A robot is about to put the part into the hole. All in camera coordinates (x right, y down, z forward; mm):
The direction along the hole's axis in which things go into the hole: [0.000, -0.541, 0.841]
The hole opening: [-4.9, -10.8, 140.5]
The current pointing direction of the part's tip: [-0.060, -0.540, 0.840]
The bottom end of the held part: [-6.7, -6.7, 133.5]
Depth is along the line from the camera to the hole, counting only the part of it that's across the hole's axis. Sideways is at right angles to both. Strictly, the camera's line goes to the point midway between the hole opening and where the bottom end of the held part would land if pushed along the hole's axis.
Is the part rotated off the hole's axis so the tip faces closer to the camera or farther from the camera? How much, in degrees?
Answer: 0 degrees

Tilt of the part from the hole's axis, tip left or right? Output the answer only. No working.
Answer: left

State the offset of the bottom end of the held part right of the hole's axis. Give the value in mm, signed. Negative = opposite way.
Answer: -1.8
